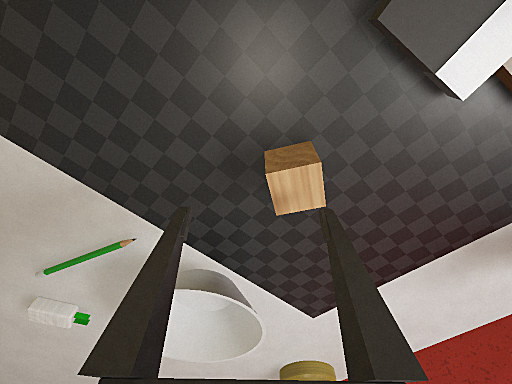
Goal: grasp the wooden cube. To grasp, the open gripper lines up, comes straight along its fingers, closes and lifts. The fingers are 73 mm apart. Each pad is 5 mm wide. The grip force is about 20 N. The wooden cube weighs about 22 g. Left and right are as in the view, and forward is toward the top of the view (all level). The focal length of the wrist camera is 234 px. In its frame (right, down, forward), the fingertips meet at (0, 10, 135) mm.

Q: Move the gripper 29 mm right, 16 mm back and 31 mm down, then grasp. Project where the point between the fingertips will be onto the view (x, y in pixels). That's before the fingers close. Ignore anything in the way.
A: (295, 200)

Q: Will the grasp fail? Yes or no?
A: Yes

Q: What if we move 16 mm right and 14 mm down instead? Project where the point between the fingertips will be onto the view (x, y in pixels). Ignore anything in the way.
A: (281, 196)

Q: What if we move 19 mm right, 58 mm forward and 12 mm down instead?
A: (295, 98)
